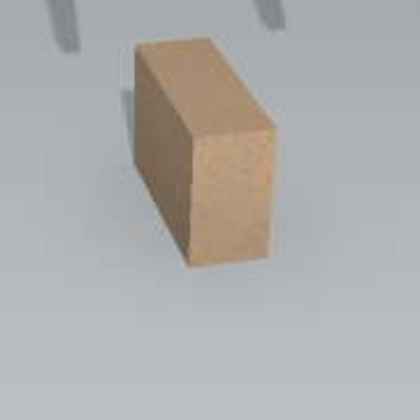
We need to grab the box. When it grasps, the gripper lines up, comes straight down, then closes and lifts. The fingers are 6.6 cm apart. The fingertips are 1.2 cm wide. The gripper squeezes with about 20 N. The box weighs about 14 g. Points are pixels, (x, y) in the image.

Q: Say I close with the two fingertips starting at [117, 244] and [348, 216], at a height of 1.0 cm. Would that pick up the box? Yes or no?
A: Yes
